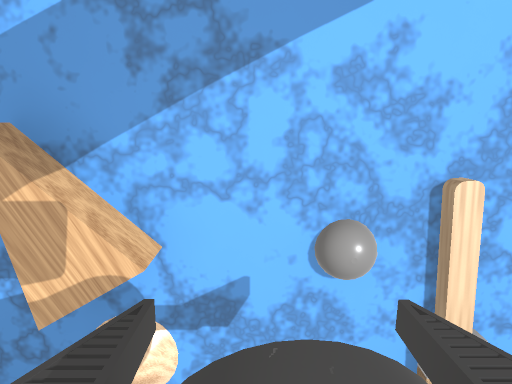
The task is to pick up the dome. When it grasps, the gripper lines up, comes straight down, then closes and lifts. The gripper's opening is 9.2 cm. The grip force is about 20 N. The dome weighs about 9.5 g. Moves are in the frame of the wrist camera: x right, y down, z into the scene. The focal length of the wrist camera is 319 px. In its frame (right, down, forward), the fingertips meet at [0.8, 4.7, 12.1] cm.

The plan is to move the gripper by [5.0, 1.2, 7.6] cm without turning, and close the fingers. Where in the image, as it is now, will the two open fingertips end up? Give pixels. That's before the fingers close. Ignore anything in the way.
[275, 286] and [423, 286]

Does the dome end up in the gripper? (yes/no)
no

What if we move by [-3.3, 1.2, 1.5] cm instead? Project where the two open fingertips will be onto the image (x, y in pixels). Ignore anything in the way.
[89, 329] and [305, 329]

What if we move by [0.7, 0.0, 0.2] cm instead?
[175, 312] and [412, 312]
